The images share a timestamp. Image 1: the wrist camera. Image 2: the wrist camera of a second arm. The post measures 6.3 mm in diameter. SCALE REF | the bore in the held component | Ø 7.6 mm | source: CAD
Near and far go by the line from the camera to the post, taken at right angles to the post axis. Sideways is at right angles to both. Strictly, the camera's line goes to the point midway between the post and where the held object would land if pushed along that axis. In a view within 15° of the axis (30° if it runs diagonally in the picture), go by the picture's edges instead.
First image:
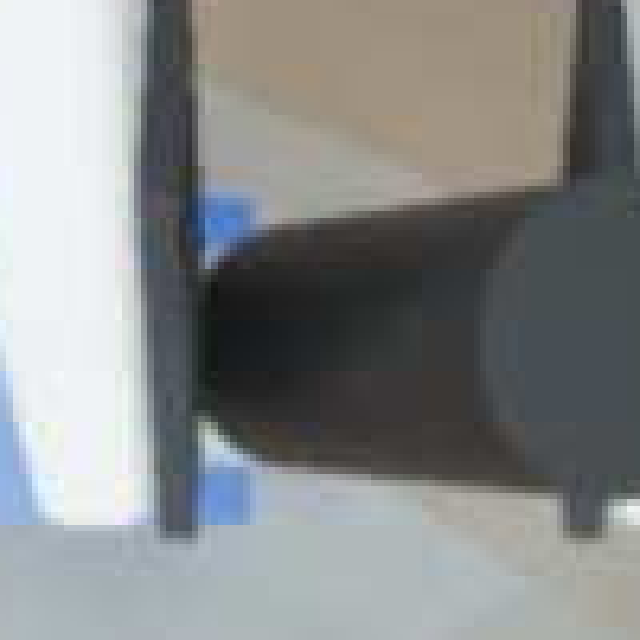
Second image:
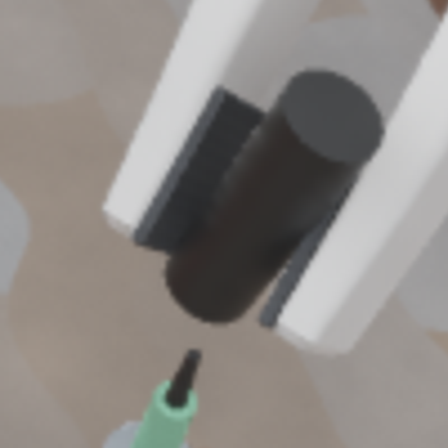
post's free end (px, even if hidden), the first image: (293, 356)
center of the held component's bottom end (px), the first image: (296, 347)
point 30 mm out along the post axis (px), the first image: (410, 354)
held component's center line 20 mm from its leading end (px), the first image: (462, 343)
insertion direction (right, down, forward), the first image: [-0.17, -0.12, 0.98]
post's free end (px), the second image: (193, 354)
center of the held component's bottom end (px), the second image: (208, 282)
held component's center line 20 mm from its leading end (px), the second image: (276, 193)
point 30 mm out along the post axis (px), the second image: (256, 198)
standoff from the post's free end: 12.5 mm
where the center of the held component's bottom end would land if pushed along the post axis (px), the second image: (184, 343)
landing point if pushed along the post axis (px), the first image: (257, 348)
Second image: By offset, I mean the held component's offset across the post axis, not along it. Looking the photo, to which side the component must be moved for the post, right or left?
Right
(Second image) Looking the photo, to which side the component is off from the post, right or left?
Left
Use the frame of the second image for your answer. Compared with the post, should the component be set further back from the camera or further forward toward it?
Further forward
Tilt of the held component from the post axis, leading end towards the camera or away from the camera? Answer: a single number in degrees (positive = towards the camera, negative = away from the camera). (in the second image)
-4
